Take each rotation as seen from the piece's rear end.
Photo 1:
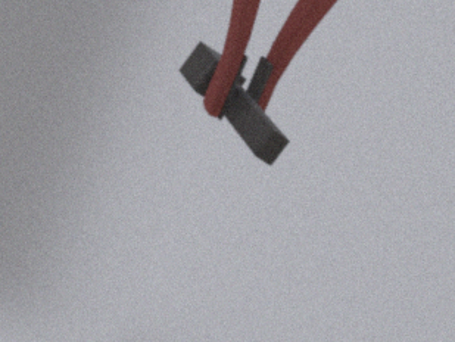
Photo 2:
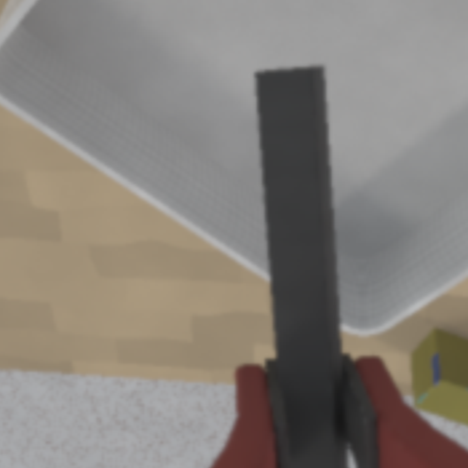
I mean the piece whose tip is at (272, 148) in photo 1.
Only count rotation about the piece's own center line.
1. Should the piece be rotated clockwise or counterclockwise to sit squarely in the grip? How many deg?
clockwise, 14.4 deg
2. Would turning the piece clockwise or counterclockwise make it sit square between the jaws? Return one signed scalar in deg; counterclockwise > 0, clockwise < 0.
-14.4
